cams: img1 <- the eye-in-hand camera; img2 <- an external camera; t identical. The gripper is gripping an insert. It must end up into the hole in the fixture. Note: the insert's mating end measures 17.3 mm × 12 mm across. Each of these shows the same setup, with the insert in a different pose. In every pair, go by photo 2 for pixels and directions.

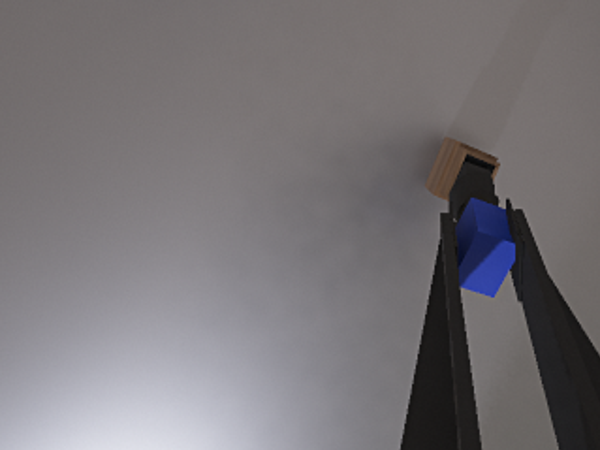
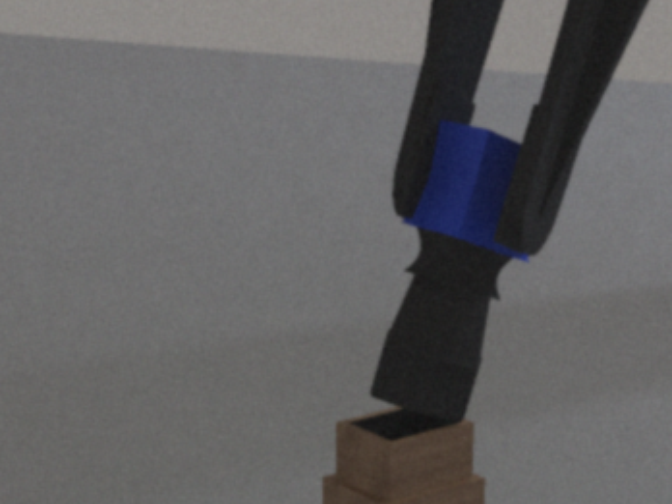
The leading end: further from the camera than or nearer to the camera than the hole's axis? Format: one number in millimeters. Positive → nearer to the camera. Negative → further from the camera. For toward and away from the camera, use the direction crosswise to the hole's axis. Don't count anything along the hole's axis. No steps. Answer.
1.1

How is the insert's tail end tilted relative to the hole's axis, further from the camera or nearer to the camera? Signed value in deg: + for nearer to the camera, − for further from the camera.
-15.6

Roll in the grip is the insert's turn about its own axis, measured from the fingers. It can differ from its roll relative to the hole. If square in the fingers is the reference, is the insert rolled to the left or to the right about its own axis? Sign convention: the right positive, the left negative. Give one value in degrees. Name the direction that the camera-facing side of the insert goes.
-24.7
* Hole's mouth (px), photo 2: [405, 422]

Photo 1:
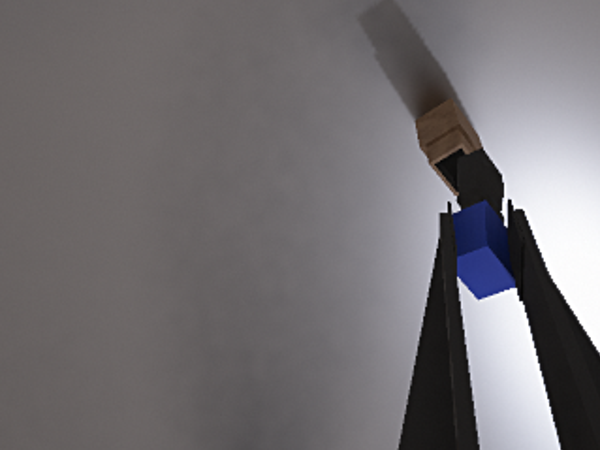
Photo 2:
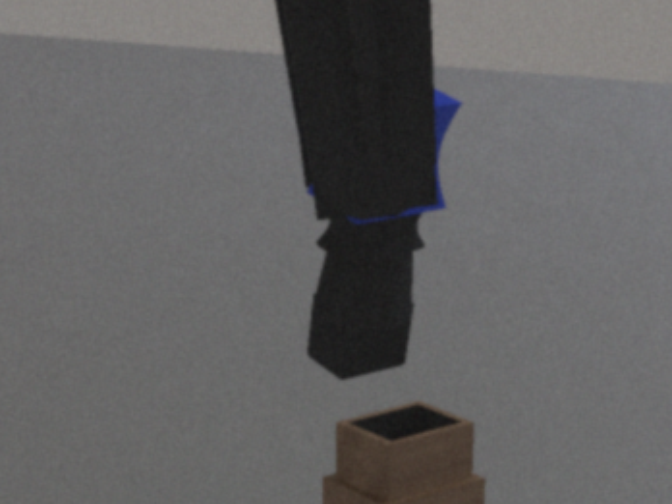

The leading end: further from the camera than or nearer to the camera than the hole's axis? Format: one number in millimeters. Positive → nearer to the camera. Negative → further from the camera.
-5.9

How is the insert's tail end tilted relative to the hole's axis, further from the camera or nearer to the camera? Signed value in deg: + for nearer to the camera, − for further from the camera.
9.3

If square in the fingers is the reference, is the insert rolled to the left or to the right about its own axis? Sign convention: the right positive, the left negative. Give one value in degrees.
30.9
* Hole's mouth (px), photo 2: [405, 422]

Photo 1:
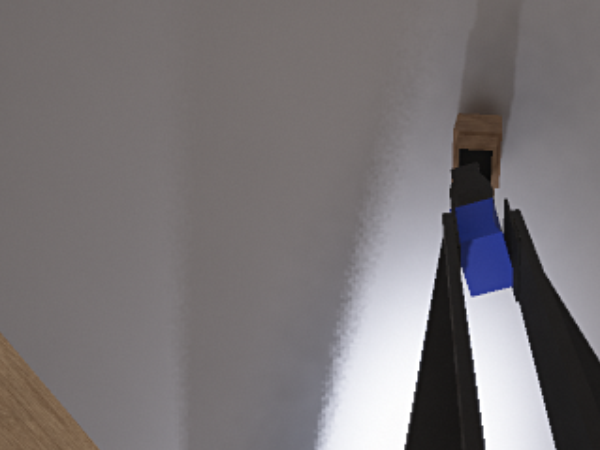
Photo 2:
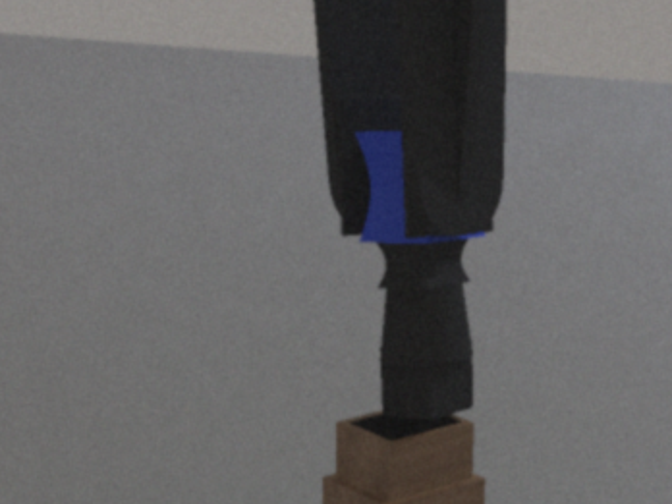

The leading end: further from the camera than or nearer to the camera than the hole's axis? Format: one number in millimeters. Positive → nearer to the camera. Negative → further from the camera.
-1.2

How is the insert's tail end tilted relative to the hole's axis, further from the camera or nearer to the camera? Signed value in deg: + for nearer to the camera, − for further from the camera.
-10.1

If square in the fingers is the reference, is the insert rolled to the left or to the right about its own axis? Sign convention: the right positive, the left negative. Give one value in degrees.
14.5
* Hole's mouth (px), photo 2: [405, 422]

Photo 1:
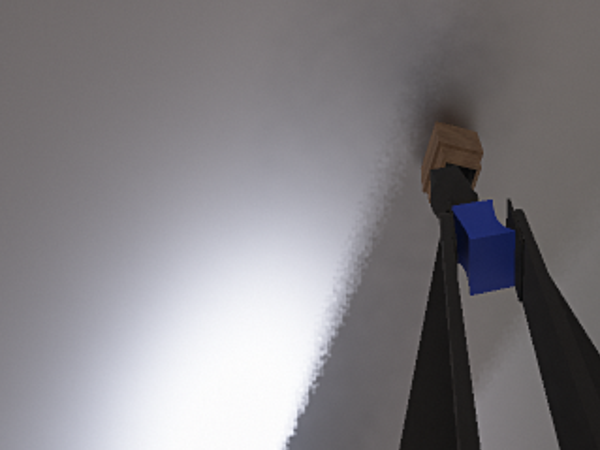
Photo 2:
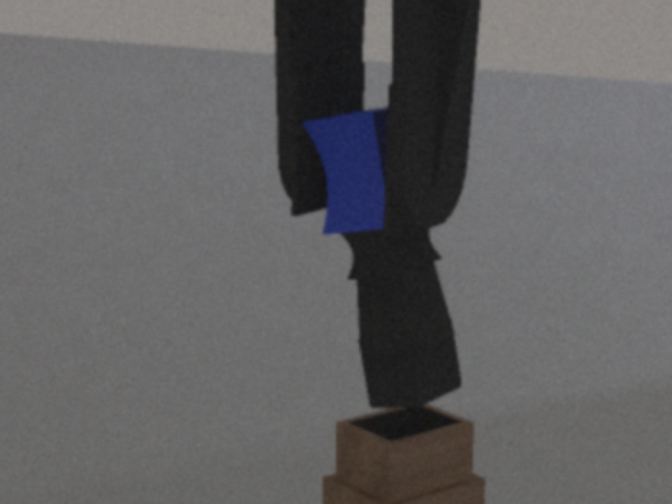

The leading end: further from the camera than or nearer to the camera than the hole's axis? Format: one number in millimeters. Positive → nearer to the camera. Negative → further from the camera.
7.1

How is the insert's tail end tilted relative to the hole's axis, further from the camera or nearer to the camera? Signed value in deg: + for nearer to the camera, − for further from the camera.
-8.0

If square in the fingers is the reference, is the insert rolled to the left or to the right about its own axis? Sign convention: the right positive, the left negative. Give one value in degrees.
-0.2
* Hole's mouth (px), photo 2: [405, 422]

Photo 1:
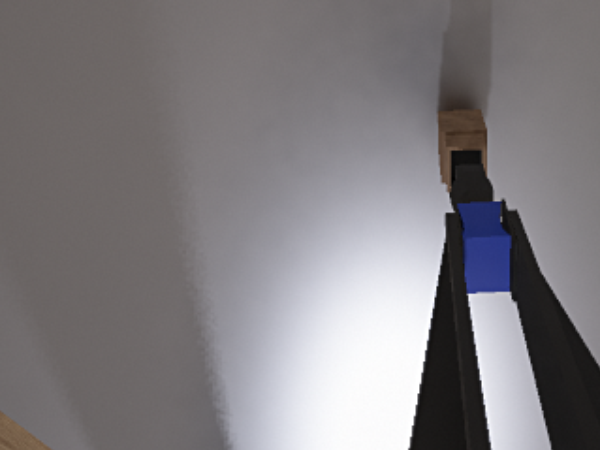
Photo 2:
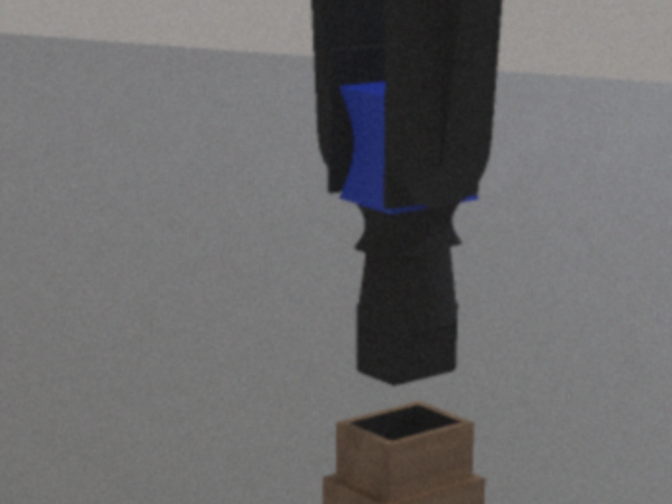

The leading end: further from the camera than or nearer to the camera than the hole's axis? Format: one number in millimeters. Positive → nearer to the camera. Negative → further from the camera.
0.0

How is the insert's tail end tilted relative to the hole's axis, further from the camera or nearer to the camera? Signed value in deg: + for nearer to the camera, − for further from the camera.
0.0

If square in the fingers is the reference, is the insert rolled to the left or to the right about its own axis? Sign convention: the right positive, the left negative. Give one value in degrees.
0.0
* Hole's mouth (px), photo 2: [405, 422]
